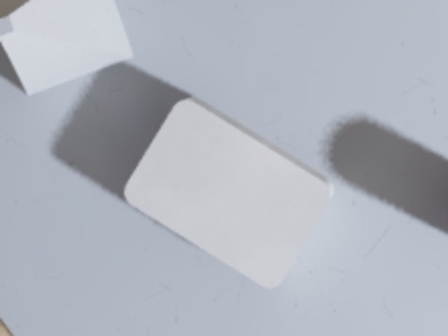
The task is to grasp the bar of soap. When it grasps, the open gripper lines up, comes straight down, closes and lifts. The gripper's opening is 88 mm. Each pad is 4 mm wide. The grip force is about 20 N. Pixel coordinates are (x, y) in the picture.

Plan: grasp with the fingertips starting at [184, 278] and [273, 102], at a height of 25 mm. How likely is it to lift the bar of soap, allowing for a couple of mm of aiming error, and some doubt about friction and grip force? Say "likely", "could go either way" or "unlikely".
could go either way
